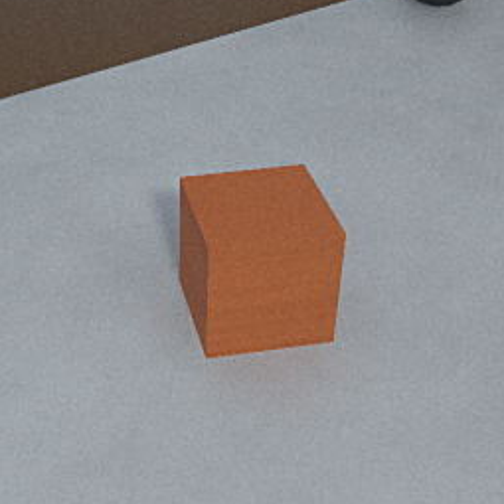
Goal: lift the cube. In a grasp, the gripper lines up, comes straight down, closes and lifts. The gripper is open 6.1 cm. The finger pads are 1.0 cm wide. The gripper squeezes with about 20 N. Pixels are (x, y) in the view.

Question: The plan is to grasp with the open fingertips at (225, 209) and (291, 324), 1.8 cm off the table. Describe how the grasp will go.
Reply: It's held firmly, and lifts cleanly.
